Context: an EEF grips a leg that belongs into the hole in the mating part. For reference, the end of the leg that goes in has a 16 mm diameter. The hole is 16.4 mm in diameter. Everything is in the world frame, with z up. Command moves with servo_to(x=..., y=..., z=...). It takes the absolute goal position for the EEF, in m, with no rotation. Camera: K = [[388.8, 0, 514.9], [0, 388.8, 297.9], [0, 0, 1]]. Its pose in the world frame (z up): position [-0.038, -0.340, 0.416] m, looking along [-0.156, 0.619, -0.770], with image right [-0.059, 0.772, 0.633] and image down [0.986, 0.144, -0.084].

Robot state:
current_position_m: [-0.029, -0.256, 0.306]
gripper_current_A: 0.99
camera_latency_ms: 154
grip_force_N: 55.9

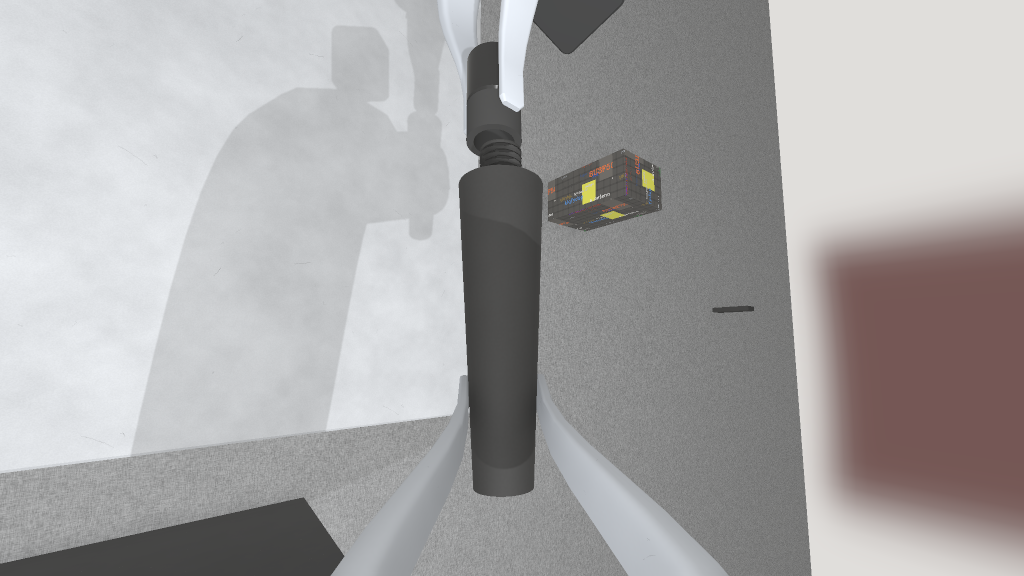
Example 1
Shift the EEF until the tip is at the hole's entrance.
servo_to(x=-0.037, y=-0.254, z=0.298)
